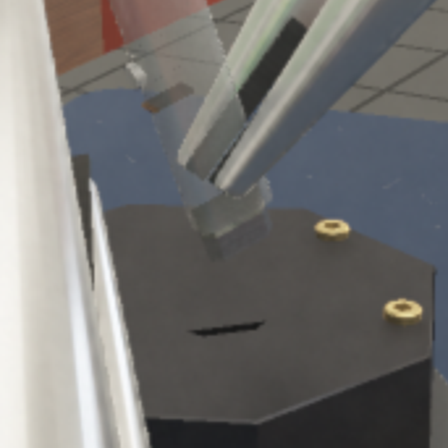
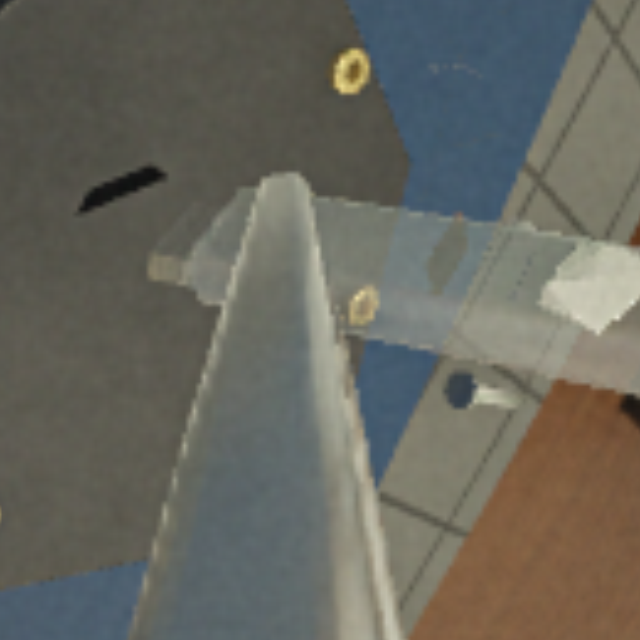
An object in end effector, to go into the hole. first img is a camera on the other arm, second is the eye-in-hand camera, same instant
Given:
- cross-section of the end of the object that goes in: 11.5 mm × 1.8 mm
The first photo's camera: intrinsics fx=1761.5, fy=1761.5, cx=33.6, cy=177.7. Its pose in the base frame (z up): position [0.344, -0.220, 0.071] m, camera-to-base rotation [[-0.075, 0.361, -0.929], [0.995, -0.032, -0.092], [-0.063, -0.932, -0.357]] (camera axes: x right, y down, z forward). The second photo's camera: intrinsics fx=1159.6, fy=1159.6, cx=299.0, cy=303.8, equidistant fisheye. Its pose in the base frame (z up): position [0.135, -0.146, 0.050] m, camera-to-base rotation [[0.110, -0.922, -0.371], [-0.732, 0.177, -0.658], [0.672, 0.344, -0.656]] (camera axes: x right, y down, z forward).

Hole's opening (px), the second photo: [121, 186]
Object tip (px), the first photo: [244, 246]
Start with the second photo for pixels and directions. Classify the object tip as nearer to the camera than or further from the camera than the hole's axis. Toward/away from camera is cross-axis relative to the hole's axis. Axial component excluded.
Nearer
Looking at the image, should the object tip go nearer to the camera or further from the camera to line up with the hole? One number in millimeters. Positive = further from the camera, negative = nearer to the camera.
2.2
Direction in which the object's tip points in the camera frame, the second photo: [-0.86, -0.18, 0.49]
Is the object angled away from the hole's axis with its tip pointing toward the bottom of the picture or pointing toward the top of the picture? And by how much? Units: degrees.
13° down
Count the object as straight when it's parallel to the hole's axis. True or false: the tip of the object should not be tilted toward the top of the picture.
False
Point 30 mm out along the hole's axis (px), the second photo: [308, 276]
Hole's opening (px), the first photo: [228, 329]
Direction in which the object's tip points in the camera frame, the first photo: [0.34, 0.84, 0.42]
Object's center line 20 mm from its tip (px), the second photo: [351, 265]
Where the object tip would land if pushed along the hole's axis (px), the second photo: [99, 195]
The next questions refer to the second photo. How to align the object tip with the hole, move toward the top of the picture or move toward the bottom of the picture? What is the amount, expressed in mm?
1.9 mm up
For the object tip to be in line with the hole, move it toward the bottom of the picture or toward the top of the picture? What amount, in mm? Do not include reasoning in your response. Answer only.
1.9 mm up
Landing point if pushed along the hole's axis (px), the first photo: [246, 327]
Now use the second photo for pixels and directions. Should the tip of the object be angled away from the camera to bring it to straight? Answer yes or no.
yes
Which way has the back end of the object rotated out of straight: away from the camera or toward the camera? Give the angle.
Away from the camera, 11°
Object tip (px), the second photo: [174, 233]
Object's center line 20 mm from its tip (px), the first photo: [204, 134]
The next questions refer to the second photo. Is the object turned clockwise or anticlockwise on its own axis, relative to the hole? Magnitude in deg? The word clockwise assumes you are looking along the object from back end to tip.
14° anticlockwise
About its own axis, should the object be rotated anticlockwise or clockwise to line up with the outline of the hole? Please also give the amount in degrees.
14° clockwise
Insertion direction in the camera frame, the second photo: [-0.67, -0.34, 0.66]
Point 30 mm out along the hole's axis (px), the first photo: [223, 146]
